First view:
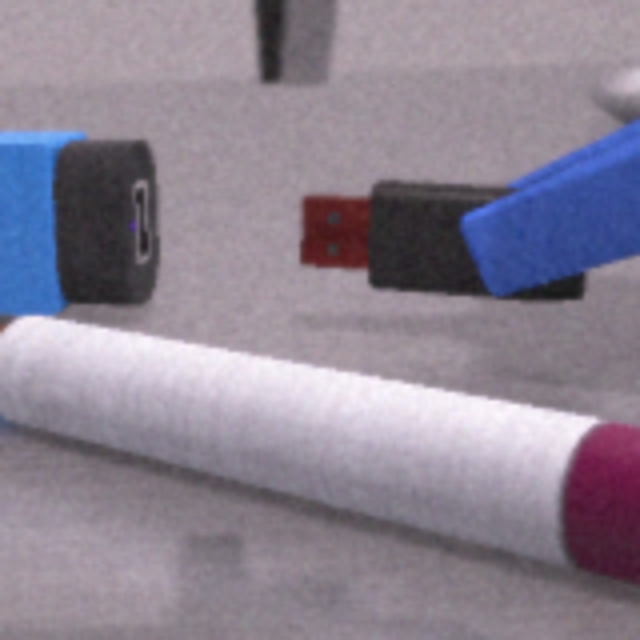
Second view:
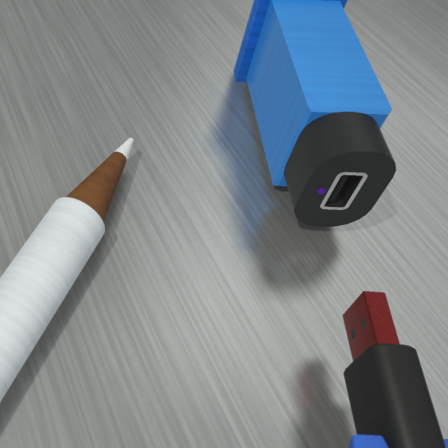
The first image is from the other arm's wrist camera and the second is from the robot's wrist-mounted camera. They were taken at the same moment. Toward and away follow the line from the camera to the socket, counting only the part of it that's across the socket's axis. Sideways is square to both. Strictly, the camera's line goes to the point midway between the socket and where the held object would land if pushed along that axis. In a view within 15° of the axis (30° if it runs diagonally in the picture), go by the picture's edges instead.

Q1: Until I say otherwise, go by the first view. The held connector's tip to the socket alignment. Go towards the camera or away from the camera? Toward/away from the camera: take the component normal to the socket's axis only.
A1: Away
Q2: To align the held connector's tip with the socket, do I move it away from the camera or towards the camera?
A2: Away
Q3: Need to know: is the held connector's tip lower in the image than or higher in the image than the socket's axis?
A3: Lower
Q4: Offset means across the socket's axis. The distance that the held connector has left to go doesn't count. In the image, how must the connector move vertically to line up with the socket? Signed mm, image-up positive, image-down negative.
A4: +1 mm
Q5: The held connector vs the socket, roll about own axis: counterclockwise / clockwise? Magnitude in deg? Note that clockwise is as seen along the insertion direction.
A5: Counterclockwise, 1.1°
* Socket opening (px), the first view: [142, 222]
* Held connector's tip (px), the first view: [304, 229]
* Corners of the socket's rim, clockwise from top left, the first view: [136, 189], [145, 185], [147, 254], [139, 259]
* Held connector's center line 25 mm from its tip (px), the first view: [451, 239]
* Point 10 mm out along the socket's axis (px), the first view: [195, 222]
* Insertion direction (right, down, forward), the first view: [-0.95, -0.01, 0.33]
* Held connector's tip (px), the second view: [362, 303]
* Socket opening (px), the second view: [343, 191]
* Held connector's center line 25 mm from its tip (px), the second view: [395, 429]
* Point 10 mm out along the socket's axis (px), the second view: [354, 224]
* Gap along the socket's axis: 30 mm
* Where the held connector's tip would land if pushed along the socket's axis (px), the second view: [326, 191]
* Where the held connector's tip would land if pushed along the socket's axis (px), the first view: [135, 227]
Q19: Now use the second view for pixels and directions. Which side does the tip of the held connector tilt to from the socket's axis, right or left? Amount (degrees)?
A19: Right, 3.2°
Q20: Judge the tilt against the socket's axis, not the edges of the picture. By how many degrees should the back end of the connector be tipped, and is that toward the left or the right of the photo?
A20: 3.2°, toward the right.
